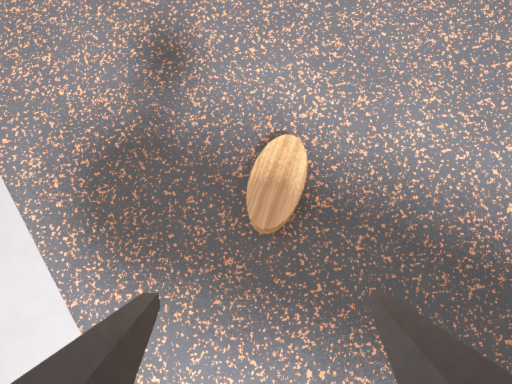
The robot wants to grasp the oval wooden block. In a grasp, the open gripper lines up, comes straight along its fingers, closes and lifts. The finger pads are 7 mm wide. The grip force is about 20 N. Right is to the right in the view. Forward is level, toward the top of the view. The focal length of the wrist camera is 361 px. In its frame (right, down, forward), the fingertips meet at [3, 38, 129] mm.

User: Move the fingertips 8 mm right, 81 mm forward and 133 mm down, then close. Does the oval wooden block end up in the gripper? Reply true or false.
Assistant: true
